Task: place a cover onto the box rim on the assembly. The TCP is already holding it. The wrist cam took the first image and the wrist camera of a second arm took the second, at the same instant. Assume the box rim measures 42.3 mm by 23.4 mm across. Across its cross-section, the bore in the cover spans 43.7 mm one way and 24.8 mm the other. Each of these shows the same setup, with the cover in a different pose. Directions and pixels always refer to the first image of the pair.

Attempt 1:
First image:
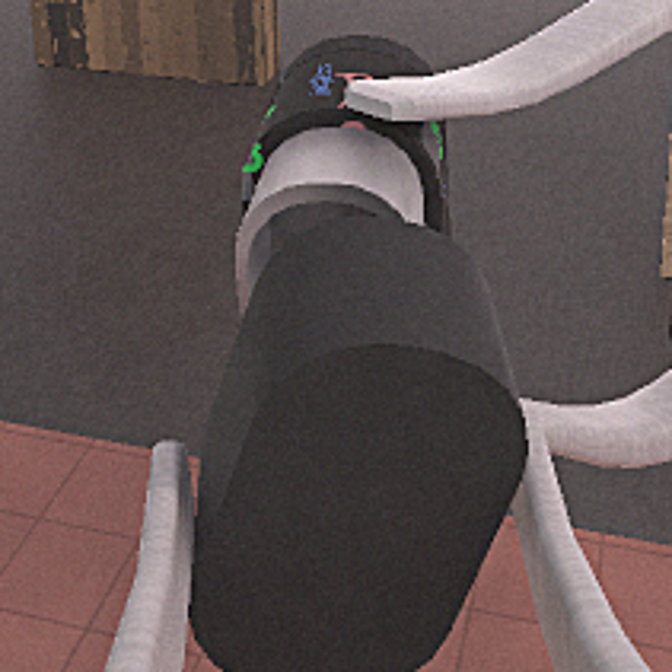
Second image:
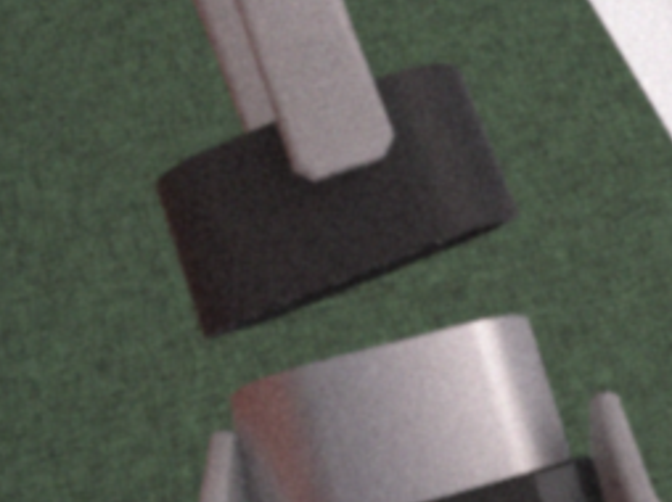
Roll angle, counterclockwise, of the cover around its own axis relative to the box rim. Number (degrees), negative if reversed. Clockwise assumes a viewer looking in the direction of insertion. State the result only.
-22
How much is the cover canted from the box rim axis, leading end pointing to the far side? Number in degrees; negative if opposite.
-5
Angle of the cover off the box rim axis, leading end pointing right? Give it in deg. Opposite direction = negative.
-9
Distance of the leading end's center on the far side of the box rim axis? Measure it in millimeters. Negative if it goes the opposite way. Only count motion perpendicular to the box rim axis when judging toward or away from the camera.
-0.6
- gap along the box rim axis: 11.0 mm

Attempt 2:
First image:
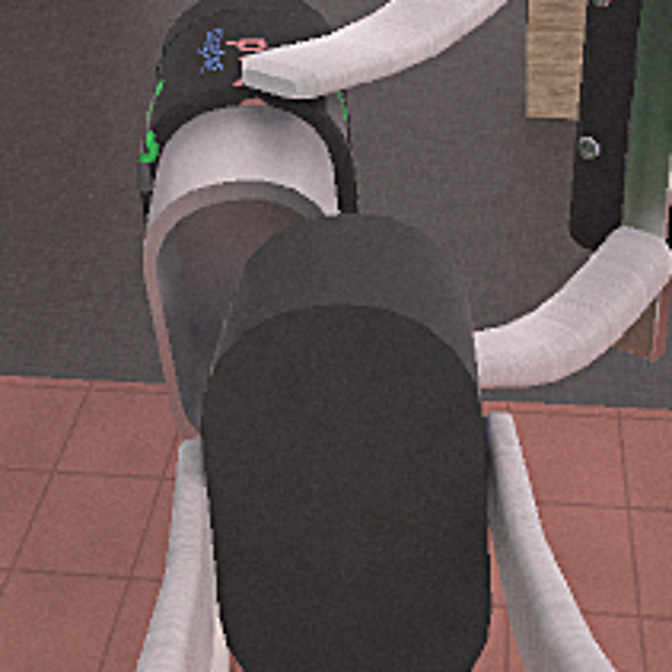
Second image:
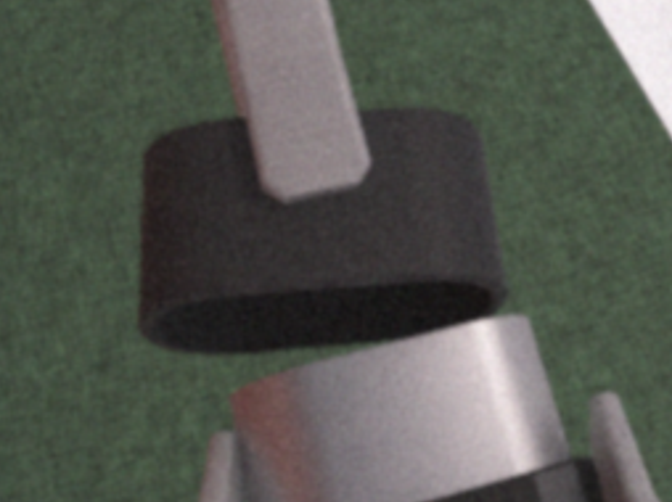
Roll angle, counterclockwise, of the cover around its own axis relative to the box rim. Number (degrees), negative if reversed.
-3
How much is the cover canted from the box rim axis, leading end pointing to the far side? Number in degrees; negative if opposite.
9
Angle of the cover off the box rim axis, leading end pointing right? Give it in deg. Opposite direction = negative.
6
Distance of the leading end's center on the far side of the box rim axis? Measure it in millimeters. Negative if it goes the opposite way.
6.3
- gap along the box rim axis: 5.0 mm

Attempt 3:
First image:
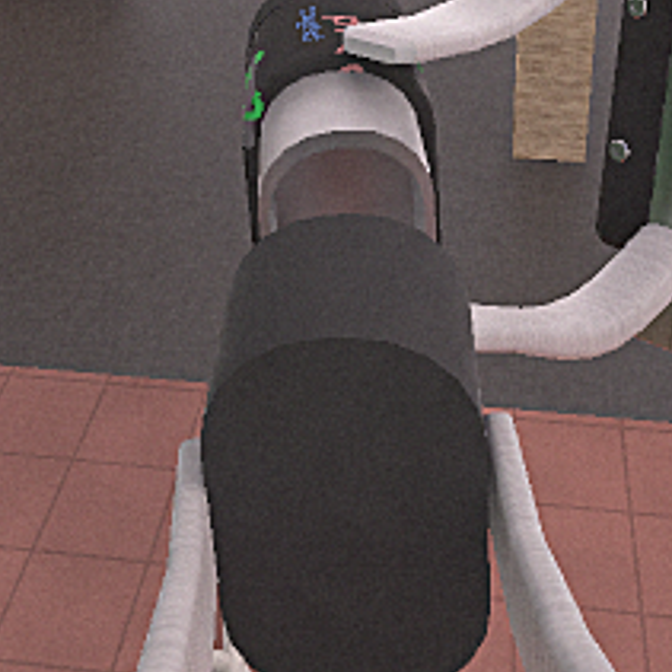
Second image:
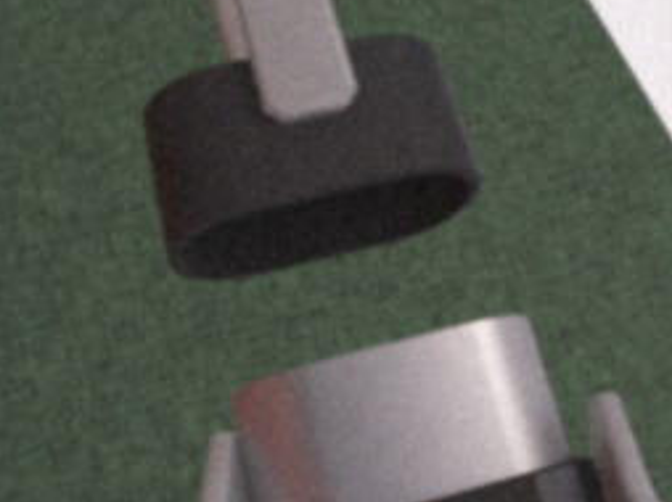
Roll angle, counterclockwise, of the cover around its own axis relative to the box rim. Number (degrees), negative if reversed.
0
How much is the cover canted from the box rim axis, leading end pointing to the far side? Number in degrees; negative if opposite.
0
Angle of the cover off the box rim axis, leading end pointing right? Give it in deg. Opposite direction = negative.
5
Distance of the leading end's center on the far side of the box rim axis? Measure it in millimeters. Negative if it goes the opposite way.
2.4
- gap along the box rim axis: 20.3 mm

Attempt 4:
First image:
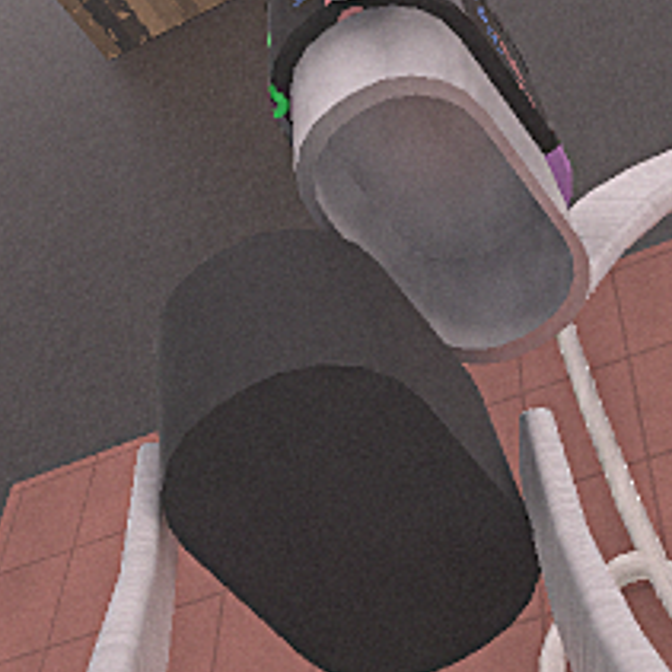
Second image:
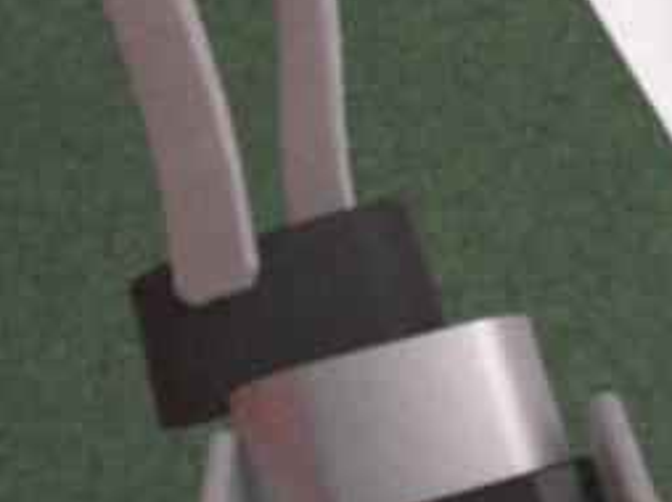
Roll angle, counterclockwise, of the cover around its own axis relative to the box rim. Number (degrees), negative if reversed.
-1
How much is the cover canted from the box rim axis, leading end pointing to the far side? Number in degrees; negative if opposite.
-1
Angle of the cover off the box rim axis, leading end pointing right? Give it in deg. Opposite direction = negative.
-6
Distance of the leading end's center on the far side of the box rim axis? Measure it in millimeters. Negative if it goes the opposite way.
17.3
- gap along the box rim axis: 2.2 mm
